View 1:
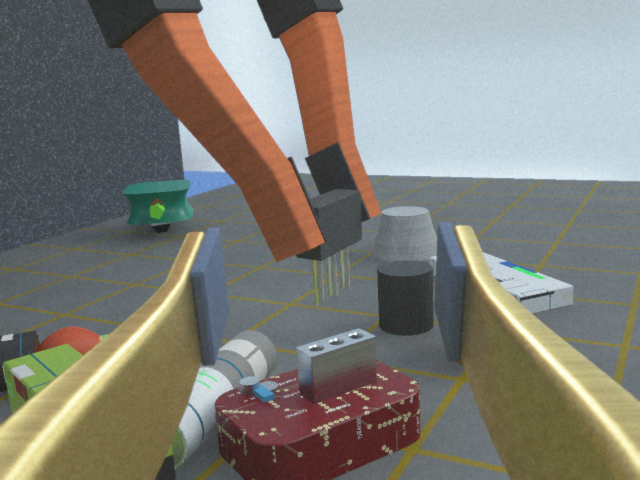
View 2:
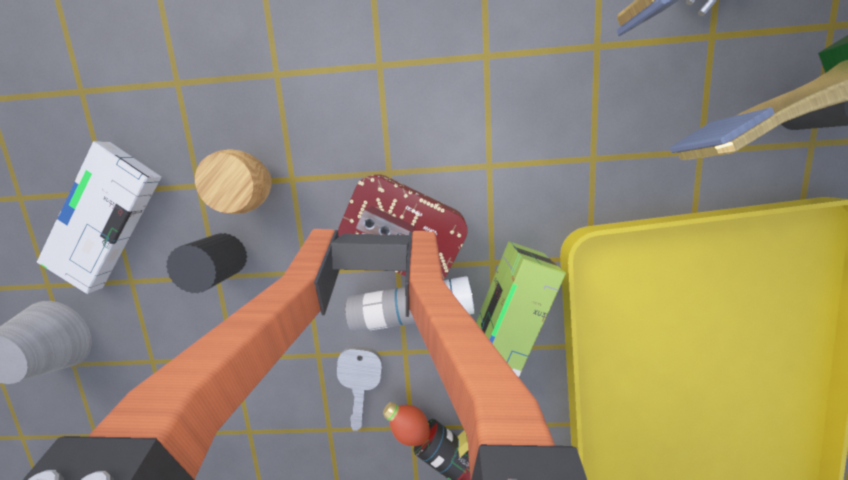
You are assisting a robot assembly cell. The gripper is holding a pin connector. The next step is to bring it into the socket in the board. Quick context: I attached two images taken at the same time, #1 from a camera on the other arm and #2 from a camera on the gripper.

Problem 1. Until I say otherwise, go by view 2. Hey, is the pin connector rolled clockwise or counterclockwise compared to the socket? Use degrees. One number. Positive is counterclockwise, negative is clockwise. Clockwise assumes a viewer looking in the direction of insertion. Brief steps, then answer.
Across its tip, its midline runs from [360, 236] to [405, 237]
Matched to the socket, that would run from [362, 227] to [403, 246]
So it's rolled about 24° counterclockwise
Answer: 24
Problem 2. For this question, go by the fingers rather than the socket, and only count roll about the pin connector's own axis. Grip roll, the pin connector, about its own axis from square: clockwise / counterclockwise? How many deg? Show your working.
Across its tip, its midline runs from [360, 236] to [405, 237]
Square in the fingers, that would run from [360, 236] to [405, 237]
So it's rolled about 0°
Answer: 0°
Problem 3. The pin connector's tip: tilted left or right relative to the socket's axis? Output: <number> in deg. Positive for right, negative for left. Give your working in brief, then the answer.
Tip at [382, 237]
30 mm back along its center line: [370, 255]
If it were straight, that would be at [368, 257]
The difference has a component of 2.2 px right
At about 2.96 px/mm, that's 2.2 / 2.96 = 0.7 mm
Its rear end leans asin(0.7 / 30) = 1° that way, so its tip points left
Answer: -1
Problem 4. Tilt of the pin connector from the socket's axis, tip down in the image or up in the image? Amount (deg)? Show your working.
Tip at [382, 237]
30 mm back along its center line: [370, 255]
If it were straight, that would be at [368, 257]
The difference has a component of 1.6 px up in the image
At about 2.87 px/mm, that's 1.6 / 2.87 = 0.6 mm
Its rear end leans asin(0.6 / 30) = 1° that way, so its tip points down in the image
Answer: 1° down
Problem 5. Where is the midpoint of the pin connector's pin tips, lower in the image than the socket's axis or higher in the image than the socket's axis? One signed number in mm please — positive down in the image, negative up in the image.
-0.8
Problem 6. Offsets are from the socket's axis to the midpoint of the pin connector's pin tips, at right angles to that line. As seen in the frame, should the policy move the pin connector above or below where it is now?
Below
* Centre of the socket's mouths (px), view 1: [336, 341]
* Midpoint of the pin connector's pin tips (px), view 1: [332, 294]
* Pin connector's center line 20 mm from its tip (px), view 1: [329, 235]
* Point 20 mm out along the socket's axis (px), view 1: [333, 284]
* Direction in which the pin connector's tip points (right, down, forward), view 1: [0.05, 0.96, 0.28]
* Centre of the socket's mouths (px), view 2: [384, 230]
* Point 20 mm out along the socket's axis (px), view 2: [377, 240]
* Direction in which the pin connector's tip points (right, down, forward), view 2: [0.02, -0.19, 0.98]
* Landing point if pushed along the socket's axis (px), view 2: [388, 229]
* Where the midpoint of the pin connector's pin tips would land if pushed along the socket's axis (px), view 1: [335, 344]
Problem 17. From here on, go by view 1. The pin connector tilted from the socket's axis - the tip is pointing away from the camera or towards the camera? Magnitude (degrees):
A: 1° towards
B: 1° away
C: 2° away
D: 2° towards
C
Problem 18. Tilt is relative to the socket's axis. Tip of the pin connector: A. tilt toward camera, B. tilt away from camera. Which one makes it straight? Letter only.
A
